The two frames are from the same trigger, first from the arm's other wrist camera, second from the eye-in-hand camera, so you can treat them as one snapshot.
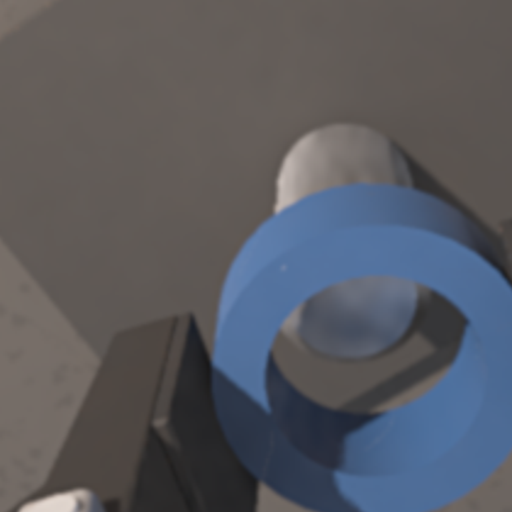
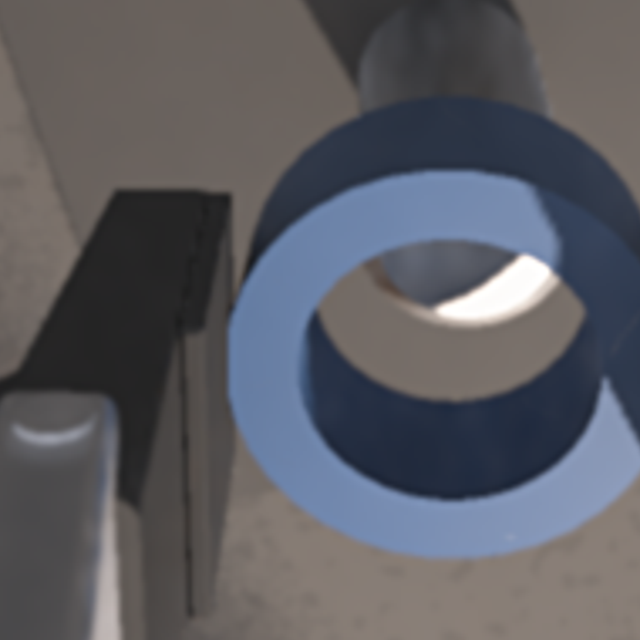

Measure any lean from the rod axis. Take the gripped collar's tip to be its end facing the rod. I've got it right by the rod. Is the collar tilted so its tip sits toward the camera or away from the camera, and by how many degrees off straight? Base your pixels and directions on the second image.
Tip toward the camera, 2°
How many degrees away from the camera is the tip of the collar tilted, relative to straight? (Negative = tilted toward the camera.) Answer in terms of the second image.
-2°
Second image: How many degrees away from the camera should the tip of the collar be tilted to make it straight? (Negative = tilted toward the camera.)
2°
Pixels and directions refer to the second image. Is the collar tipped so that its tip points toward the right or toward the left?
Its tip points toward the right.
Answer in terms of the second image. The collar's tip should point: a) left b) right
a
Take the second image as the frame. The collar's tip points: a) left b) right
b
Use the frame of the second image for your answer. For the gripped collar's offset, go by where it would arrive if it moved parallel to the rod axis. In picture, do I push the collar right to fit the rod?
Yes
